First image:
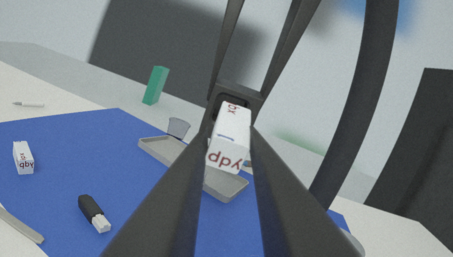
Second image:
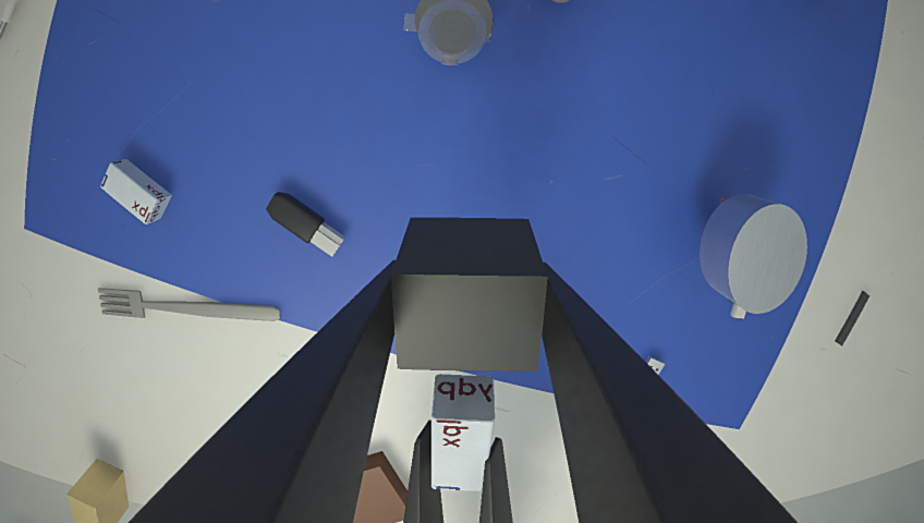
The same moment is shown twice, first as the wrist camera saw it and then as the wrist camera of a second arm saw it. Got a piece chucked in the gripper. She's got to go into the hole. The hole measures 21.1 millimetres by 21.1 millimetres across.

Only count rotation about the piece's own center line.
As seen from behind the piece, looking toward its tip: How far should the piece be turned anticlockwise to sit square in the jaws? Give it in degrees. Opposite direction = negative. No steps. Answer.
19.1
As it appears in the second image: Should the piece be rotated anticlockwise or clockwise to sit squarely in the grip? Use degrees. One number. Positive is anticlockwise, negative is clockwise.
-19.1
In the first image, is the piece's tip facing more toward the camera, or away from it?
Away
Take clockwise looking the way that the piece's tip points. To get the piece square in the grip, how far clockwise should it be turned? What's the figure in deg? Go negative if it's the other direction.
-19.1
